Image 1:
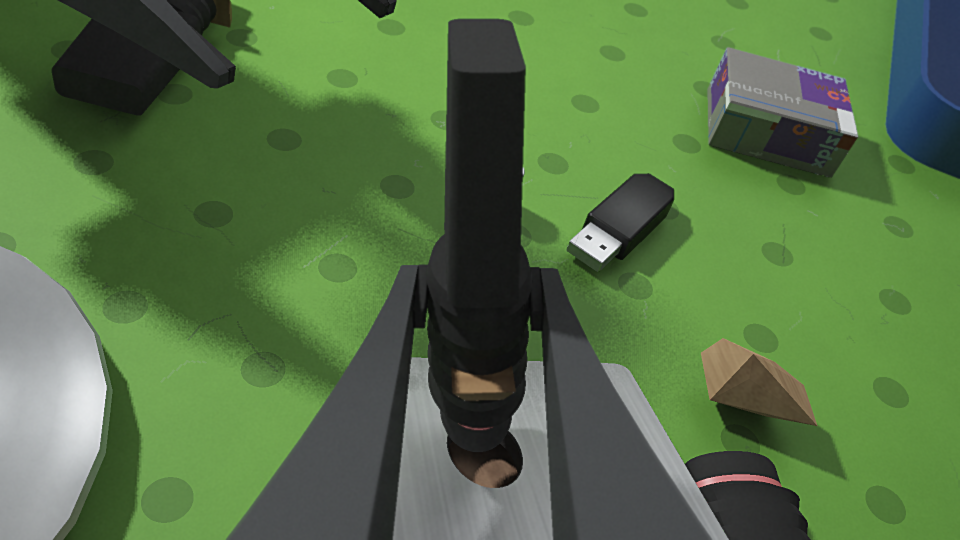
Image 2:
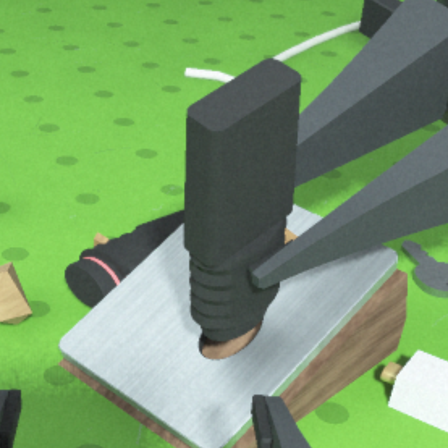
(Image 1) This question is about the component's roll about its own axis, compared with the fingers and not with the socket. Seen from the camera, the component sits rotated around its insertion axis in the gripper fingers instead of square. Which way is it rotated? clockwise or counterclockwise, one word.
counterclockwise
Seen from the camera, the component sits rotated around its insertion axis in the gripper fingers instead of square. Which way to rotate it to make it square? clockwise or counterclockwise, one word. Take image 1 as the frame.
clockwise
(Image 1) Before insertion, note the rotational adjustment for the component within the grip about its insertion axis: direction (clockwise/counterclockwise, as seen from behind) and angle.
Clockwise, 4°
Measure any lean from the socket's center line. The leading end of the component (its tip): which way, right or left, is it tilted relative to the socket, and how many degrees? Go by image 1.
Right, 6°
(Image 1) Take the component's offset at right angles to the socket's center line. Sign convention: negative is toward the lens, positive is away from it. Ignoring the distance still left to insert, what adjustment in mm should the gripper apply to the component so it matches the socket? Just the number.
0.8
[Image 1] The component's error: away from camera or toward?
Toward the camera.
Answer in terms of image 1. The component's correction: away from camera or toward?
Away from the camera.
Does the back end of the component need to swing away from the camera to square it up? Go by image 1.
Yes
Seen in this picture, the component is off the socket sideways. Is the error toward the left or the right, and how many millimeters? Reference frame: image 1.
Toward the left, 3.1 mm
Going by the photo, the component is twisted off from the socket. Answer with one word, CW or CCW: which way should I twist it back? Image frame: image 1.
CCW
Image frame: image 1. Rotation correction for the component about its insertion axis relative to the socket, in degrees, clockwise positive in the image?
-6
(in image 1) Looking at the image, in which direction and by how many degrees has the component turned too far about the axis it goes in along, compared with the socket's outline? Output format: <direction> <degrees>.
clockwise 6
